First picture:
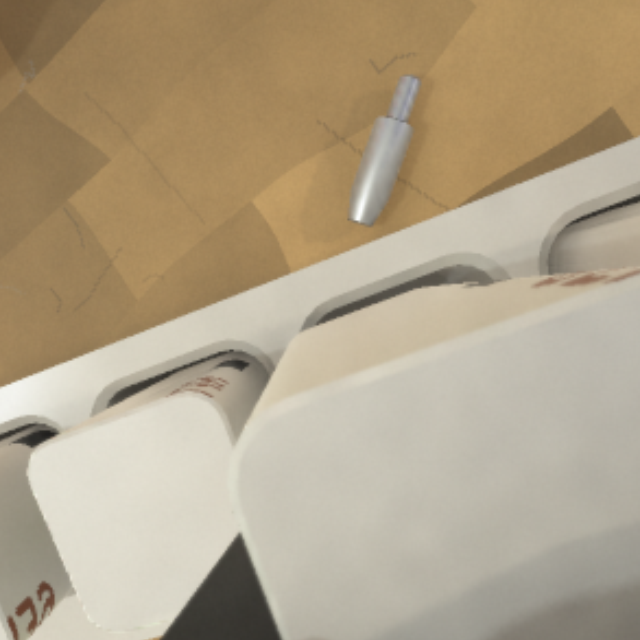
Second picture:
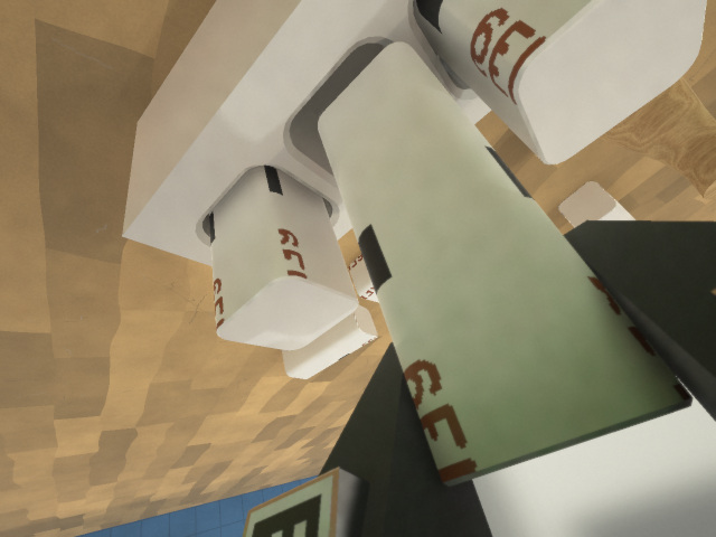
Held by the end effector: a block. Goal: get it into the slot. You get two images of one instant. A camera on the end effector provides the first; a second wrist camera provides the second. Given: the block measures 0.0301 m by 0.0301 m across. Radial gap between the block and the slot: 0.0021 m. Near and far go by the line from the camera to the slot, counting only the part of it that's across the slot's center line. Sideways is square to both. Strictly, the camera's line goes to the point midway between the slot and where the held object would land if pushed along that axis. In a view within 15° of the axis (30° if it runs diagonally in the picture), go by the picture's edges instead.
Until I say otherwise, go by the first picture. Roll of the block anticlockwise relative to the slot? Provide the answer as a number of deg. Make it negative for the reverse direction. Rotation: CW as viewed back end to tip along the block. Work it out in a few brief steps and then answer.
Across its tip, its midline runs from (308, 418) to (468, 362)
Matched to the slot, that would run from (308, 418) to (468, 362)
So it's rolled about 0°
Answer: 0

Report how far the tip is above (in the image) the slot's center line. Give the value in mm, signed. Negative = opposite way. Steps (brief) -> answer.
Tip at (386, 391), slot at (421, 380)
Gap along the axis ≈ 1.9 mm
Pushed straight in, it lands at (385, 389)
Its miss has a component of 9.5 px toward the bottom of the picture
Scale that way ≈ 5.59 px/mm
Offset = 9.5 / 5.59 = 1.7 mm
Answer: -1.7

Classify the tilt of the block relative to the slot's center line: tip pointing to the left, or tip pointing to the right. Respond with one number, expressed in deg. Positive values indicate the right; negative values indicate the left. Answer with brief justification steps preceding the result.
Tip at (386, 391)
50 mm back along its center line: (437, 456)
If it were straight, that would be at (422, 460)
The difference has a component of 14.1 px to the right
At about 9.96 px/mm, that's 14.1 / 9.96 = 1.4 mm
Its back end leans asin(1.4 / 50) = 2° that way, so its tip points to the left
Answer: -2

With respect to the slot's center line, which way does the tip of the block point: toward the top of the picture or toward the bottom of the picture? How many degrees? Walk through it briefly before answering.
Tip at (386, 391)
50 mm back along its center line: (437, 456)
If it were straight, that would be at (422, 460)
The difference has a component of 5.0 px toward the top of the picture
At about 9.33 px/mm, that's 5.0 / 9.33 = 0.5 mm
Its back end leans asin(0.5 / 50) = 1° that way, so its tip points toward the bottom of the picture
Answer: 1° down

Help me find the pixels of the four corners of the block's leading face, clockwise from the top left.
(281, 342), (442, 282), (493, 440), (335, 491)

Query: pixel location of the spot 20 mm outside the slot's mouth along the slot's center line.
(438, 398)

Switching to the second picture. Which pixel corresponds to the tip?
(386, 119)

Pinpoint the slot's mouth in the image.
(366, 131)

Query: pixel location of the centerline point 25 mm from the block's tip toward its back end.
(419, 178)

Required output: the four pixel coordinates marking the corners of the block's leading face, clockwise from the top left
(399, 33), (453, 114), (377, 180), (311, 125)

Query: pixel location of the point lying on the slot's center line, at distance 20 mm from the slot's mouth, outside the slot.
(390, 175)

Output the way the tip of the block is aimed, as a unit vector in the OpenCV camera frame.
[-0.27, -0.79, 0.55]

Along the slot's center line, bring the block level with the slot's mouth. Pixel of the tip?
(384, 116)

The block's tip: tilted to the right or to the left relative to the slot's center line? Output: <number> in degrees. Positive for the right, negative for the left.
2

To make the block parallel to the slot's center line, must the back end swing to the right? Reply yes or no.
Yes
